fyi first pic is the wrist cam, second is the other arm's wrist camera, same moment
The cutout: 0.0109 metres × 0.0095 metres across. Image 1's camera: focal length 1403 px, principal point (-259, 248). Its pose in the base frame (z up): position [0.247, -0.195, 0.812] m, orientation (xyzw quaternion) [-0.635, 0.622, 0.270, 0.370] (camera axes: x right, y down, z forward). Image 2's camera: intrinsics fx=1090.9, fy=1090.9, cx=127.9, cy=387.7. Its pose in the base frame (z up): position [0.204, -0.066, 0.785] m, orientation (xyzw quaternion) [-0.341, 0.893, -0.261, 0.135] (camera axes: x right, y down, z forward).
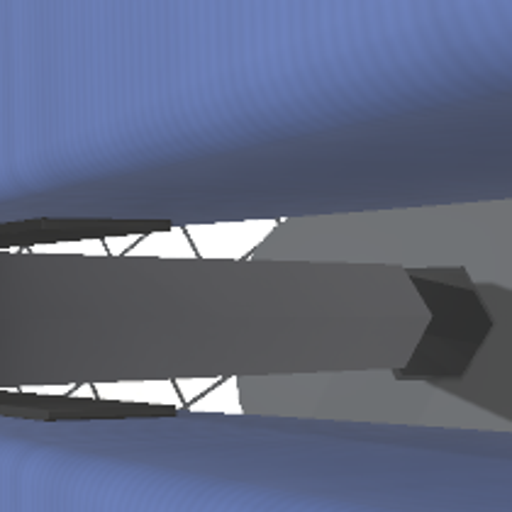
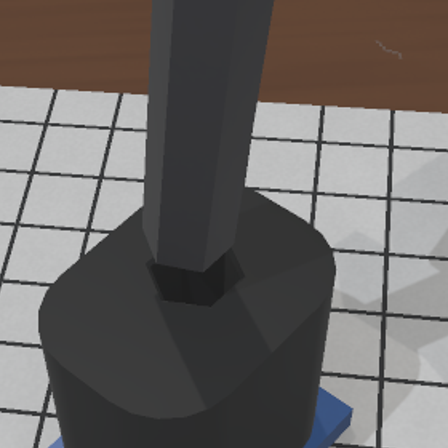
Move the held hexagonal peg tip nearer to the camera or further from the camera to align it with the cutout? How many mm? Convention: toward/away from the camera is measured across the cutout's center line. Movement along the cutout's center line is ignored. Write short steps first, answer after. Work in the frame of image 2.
Image 2: tip at (187, 237), cutout at (195, 270)
Image 1: tip at (376, 316), cutout at (429, 323)
Let g be the gap along the axis, d the offset away from image 2's camera, and s the offset to the right in image 2
s ≈ -0.8 mm
In image 2 it looks 3.7 mm out along the axis: 0.64 g + 0.77 d = 3.7
In image 1 it looks 4.3 mm out along the axis: 0.47 g - 0.53 d - 0.71 s = 4.3
Solving: g = 6.9 mm, d = -0.9 mm
So: further, 0.9 mm
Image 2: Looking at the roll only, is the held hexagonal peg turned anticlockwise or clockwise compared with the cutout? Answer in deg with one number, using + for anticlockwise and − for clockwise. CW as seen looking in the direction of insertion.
0
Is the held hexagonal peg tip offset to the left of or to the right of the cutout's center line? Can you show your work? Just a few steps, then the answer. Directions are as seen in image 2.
Tip at (187, 237), cutout at (195, 270)
Gap along the axis ≈ 6.8 mm
Pushed straight in, it lands at (188, 276)
Its miss has a component of 6.8 px to the left
Scale that way ≈ 8.48 px/mm
Offset = 6.8 / 8.48 = 0.8 mm
So: left
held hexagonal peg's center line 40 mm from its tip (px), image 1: (78, 318)
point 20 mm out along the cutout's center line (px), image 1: (305, 299)
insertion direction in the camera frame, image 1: [0.80, 0.13, 0.58]
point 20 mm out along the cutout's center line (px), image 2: (192, 144)
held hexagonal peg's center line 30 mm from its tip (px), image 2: (209, 30)
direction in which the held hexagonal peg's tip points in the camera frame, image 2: [-0.02, 0.49, 0.87]
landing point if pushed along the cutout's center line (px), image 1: (416, 324)
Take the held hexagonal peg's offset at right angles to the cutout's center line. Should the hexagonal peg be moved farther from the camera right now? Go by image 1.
No
